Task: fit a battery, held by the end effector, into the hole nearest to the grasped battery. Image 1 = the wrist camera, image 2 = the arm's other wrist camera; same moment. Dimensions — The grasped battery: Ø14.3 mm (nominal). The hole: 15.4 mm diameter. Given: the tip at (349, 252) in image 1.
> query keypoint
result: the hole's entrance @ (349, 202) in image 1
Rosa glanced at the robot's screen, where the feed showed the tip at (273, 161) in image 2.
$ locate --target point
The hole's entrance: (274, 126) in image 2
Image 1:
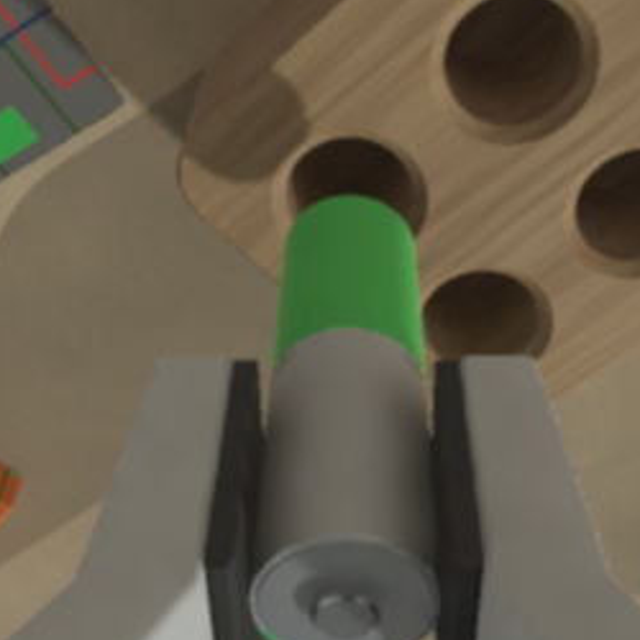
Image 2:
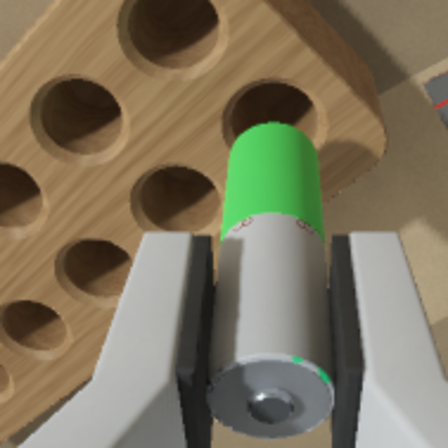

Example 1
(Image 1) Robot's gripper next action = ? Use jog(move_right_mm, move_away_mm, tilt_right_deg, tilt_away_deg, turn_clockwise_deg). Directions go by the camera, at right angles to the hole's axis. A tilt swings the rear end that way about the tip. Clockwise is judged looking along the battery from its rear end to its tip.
jog(-0.1, 0.1, 0, 0, 0)
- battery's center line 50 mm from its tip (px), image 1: (345, 607)
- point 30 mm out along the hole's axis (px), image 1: (347, 352)
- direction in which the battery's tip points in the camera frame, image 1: [0.00, -0.60, 0.80]
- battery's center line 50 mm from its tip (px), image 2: (270, 401)
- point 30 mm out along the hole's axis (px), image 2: (273, 228)
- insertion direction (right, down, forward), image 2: [0.00, -0.60, 0.80]
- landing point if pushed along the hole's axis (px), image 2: (274, 127)
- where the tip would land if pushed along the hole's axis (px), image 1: (350, 201)
